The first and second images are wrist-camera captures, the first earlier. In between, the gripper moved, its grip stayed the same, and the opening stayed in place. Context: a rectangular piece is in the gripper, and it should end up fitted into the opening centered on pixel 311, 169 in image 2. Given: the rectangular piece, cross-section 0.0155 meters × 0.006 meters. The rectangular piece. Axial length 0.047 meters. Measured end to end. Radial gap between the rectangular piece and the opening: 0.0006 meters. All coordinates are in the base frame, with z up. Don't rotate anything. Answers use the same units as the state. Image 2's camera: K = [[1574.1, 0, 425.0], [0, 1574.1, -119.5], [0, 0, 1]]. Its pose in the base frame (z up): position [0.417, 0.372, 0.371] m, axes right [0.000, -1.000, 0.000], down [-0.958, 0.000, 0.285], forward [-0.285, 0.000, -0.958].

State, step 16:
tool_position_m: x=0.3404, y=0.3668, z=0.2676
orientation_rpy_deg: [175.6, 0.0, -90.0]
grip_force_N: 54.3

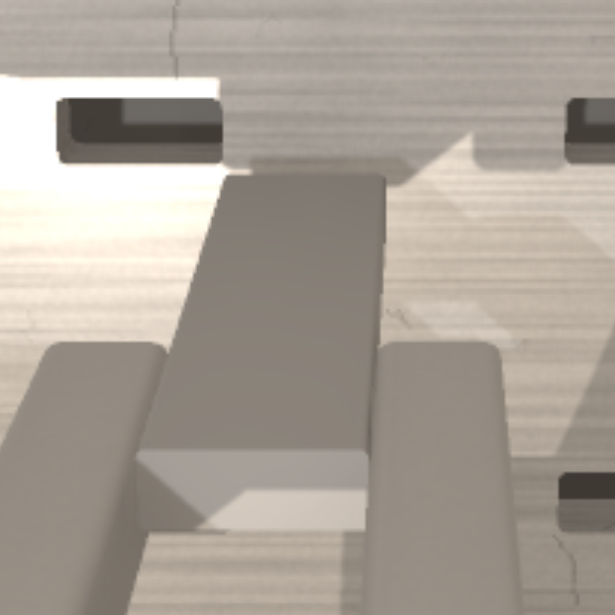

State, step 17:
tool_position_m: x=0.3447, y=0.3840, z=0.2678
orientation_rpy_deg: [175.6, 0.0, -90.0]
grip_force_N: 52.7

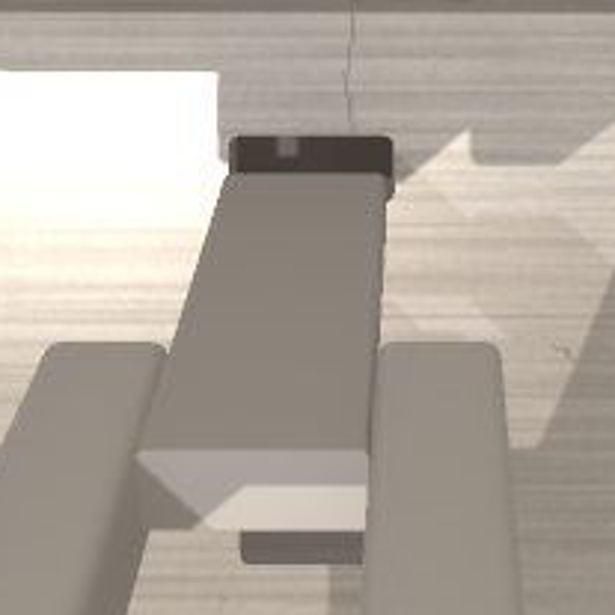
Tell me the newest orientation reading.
[175.6, 0.0, -90.0]
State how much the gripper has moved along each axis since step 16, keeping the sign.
x=0.0043, y=0.0172, z=0.0002
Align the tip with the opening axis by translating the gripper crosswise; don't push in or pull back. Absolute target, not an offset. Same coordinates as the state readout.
x=0.3446, y=0.3840, z=0.2678
